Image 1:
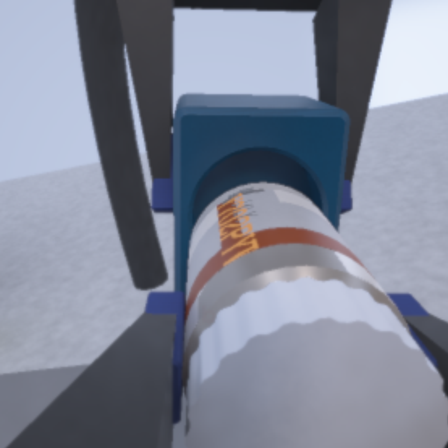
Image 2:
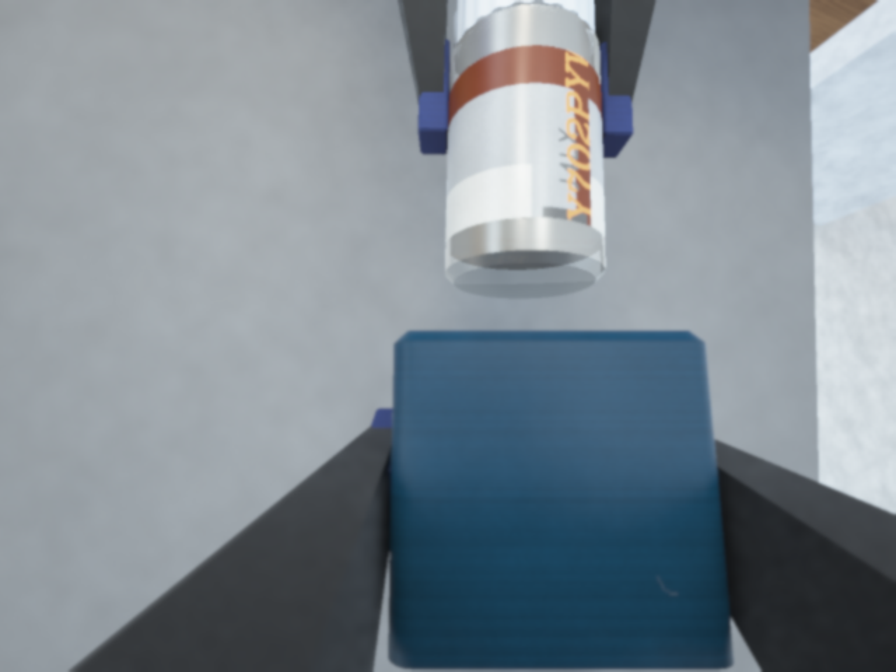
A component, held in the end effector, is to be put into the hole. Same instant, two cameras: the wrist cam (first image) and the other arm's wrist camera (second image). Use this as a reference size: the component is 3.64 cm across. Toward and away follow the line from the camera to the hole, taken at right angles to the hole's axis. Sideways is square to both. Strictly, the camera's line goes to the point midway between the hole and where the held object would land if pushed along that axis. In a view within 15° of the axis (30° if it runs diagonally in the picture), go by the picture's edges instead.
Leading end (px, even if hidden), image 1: (259,249)
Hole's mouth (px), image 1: (258,217)
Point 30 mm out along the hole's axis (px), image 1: (274,257)
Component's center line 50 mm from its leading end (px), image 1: (293,356)
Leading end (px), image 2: (522,283)
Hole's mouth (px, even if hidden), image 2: (520,351)
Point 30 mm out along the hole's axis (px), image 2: (517,221)
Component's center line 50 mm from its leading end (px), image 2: (522,87)
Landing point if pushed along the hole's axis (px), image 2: (524,353)
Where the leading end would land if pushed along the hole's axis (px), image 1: (252,228)

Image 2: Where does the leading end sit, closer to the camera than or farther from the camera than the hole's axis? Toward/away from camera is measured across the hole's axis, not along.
Farther

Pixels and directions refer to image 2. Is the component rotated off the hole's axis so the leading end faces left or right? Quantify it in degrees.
Left, 1.4°
